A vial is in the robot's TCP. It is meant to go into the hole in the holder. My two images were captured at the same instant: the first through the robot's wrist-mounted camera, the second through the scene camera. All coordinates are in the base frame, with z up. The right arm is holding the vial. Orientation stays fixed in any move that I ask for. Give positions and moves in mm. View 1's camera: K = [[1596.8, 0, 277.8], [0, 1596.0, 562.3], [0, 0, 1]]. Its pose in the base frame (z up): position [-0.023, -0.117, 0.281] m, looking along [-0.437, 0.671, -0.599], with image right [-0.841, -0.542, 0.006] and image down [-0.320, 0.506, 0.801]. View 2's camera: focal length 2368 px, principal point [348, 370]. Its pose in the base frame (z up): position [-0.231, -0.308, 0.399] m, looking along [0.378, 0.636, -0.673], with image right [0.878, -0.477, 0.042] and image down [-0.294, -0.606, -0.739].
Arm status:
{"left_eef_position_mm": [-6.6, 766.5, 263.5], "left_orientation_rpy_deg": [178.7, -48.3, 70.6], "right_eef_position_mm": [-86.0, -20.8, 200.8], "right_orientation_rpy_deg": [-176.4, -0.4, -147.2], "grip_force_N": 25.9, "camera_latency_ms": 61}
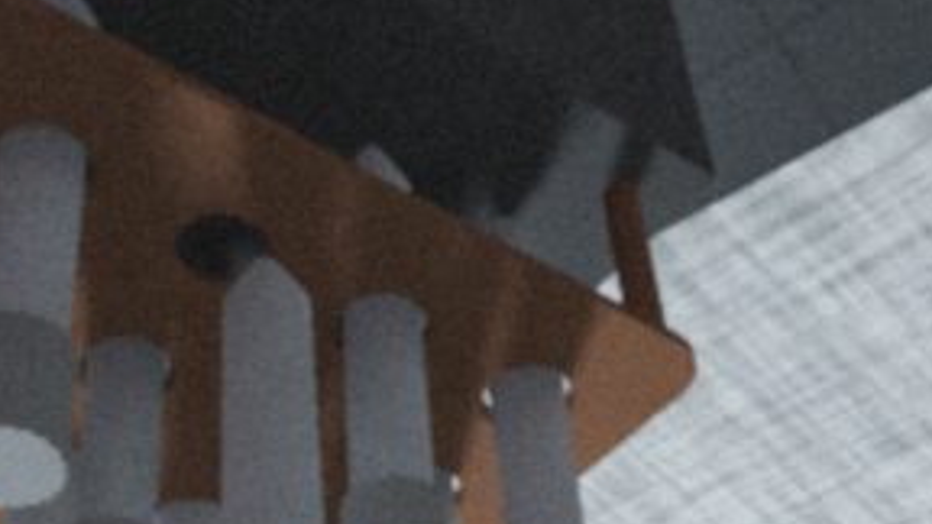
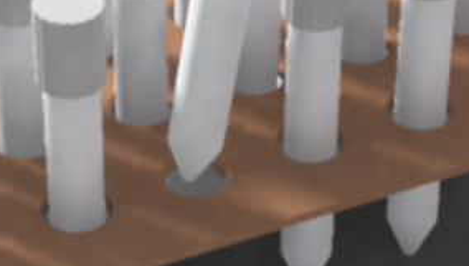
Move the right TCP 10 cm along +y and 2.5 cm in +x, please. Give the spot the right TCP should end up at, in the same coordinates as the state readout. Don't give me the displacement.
[-61.0, 79.2, 200.8]
